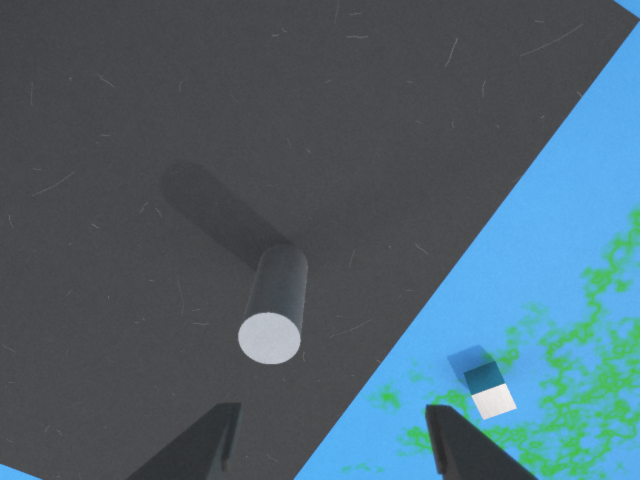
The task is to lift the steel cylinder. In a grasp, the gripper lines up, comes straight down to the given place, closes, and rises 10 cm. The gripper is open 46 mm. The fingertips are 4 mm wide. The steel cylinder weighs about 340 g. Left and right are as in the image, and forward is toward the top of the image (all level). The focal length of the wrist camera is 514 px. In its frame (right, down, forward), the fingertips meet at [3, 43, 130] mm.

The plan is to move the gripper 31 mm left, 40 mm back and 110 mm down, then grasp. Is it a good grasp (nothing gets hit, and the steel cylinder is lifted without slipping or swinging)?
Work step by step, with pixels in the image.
Open fingertips: [221, 307] and [316, 307]
Their height above the table: 51 mm
Way in: clear.
The fingers overlap it by 20 mm from their tips.
Width at the pads: 26 mm
Once gripped, the pads press on it about 10° from head-on.
Weight: about 340 g
Center of mass: [277, 297], 4 mm horizontally from the middle of where it's gripped
The pads can hold that.
Answer: Yes

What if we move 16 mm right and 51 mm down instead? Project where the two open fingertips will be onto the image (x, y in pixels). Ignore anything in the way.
[314, 302] and [449, 302]

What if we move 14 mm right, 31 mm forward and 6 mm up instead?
[295, 317] and [508, 318]
